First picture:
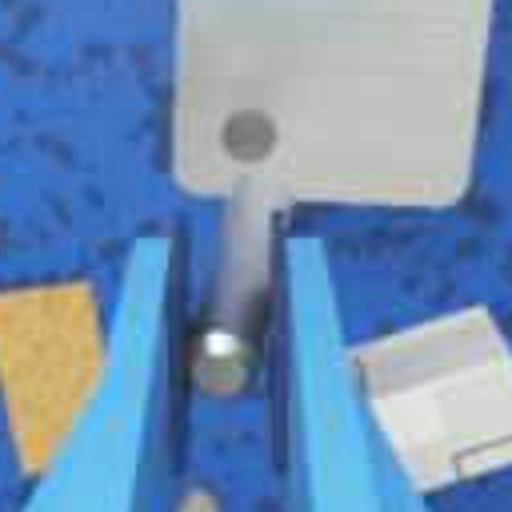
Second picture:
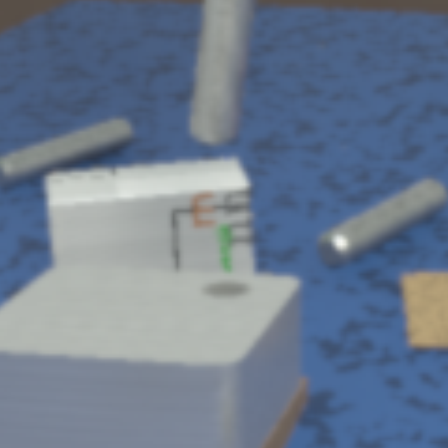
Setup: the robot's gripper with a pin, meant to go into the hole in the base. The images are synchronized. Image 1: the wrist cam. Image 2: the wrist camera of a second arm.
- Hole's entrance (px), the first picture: [249, 136]
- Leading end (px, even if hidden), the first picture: [262, 191]
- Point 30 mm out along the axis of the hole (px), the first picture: [250, 200]
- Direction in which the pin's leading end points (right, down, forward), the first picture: [0.10, -0.50, 0.86]
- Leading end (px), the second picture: [213, 141]
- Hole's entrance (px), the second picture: [226, 289]
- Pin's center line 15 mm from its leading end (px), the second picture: [223, 56]
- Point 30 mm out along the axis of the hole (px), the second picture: [222, 124]
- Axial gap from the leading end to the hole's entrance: 27.0 mm
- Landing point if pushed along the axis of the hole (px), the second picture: [216, 289]
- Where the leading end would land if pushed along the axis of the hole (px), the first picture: [260, 135]

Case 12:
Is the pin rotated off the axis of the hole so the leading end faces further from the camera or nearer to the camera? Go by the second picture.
Nearer

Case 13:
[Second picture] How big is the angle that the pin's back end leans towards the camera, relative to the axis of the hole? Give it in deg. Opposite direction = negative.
-4

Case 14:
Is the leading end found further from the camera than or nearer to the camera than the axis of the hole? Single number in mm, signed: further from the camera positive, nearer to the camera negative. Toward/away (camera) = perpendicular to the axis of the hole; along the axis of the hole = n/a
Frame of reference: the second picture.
0.1

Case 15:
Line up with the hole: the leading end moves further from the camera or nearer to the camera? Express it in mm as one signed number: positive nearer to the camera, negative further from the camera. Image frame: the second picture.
0.1
